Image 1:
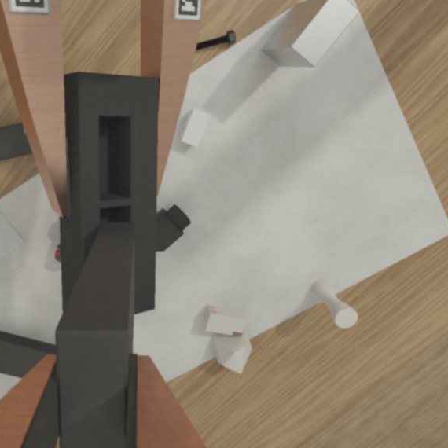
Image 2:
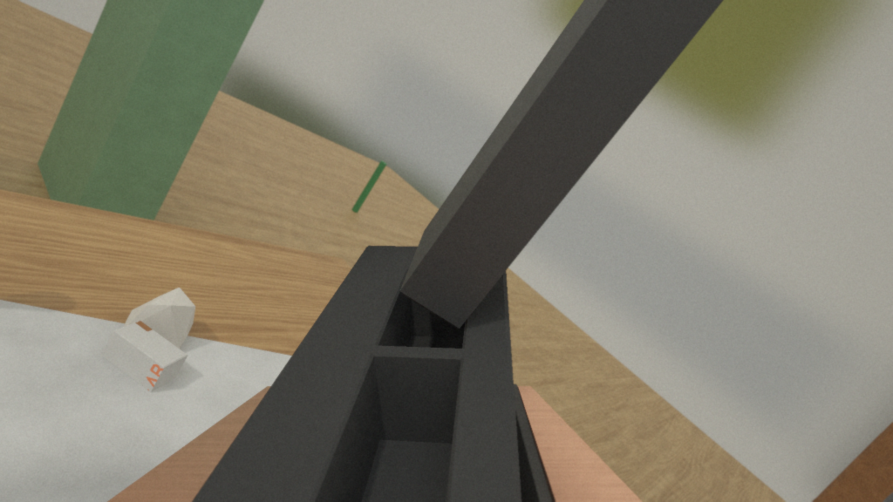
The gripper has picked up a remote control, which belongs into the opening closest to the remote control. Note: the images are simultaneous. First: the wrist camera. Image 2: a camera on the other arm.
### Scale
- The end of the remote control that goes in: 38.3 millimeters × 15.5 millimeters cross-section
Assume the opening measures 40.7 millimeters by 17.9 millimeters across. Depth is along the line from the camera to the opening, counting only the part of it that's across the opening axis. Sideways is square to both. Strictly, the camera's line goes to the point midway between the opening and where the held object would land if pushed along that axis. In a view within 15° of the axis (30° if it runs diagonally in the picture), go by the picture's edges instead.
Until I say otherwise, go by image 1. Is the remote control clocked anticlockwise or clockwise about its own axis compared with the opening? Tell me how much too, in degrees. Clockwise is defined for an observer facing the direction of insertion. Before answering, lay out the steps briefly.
Across its tip, its midline runs from (105, 259) to (133, 259)
Matched to the opening, that would run from (105, 259) to (133, 259)
So it's rolled about 0°
Answer: 0°
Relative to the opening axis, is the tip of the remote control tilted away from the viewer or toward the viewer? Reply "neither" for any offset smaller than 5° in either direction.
Away
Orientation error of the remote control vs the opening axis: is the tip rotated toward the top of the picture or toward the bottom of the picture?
Up
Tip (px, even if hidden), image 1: (119, 259)
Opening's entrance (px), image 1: (116, 246)
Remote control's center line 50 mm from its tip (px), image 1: (113, 292)
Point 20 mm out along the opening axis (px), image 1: (138, 255)
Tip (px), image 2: (437, 275)
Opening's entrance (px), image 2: (430, 302)
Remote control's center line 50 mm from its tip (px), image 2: (562, 106)
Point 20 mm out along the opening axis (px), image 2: (428, 225)
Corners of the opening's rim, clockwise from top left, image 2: (408, 269), (470, 270), (462, 347), (377, 344)
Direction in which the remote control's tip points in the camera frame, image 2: [-0.55, 0.75, 0.37]
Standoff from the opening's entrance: 5.0 mm
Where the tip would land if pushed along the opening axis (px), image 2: (438, 293)
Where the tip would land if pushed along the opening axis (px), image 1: (114, 256)
